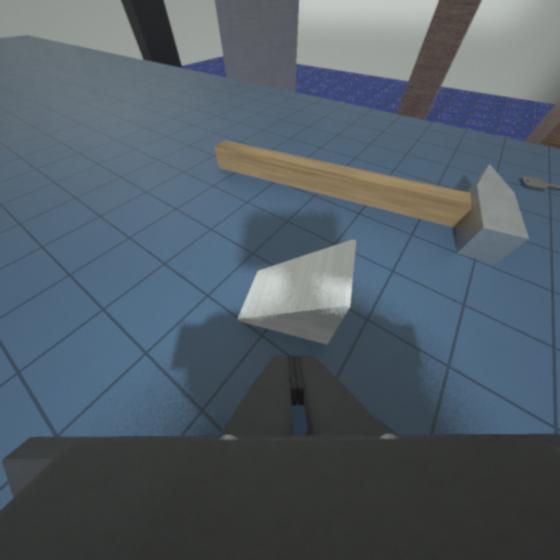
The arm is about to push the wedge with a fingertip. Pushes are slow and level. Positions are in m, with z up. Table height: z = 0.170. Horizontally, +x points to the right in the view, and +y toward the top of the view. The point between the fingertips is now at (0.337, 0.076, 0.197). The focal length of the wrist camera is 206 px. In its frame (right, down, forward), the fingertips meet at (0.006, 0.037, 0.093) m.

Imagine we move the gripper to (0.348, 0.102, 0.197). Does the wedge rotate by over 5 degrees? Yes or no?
Yes
